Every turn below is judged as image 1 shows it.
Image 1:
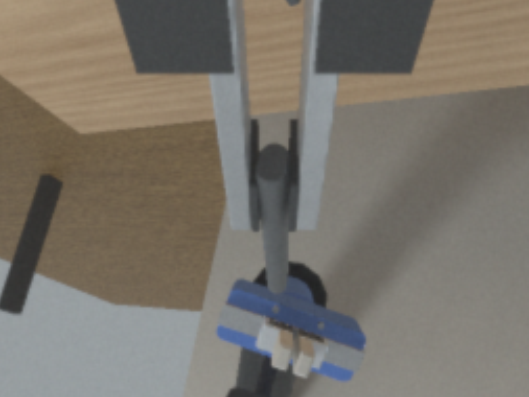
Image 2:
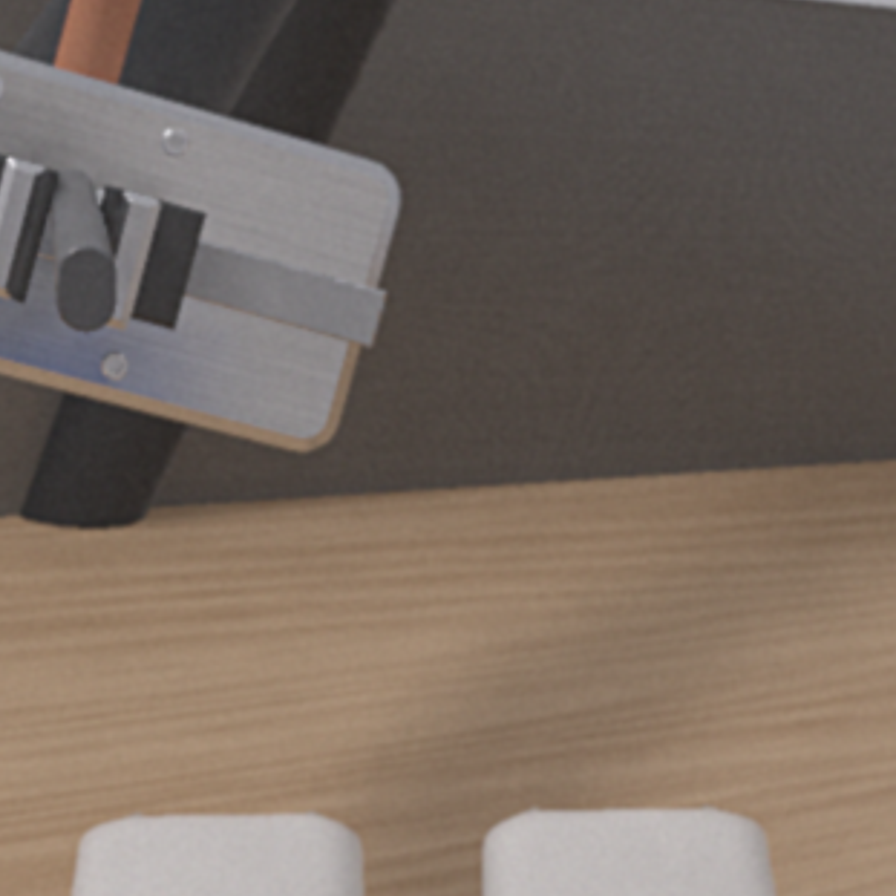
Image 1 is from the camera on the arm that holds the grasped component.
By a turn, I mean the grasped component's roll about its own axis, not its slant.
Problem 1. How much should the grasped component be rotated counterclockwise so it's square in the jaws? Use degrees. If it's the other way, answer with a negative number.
13

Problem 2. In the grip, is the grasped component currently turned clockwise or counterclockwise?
clockwise
